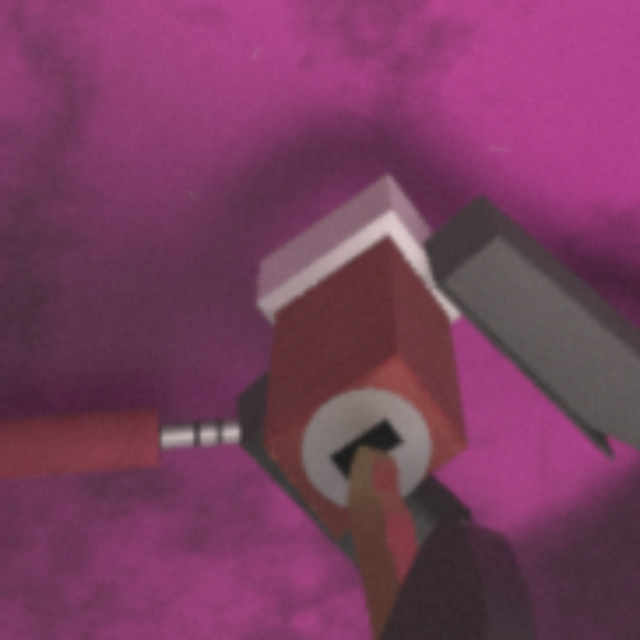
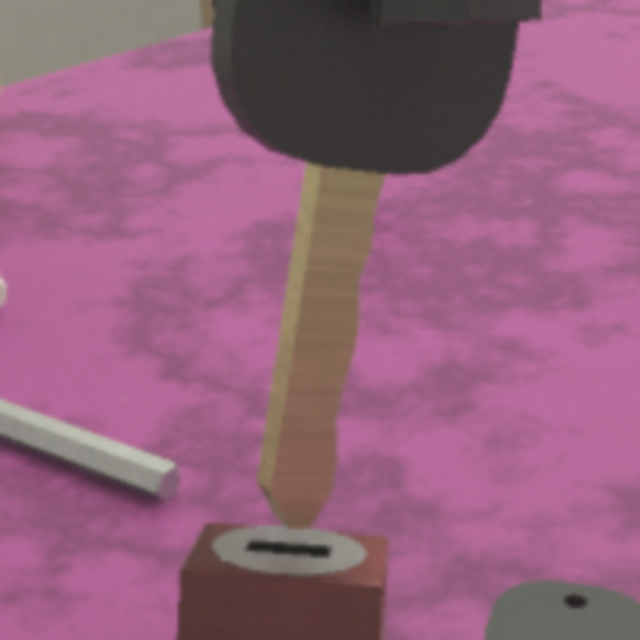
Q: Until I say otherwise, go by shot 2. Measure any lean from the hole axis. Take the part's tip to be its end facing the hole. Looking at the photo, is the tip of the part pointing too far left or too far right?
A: It's pointing too far left.
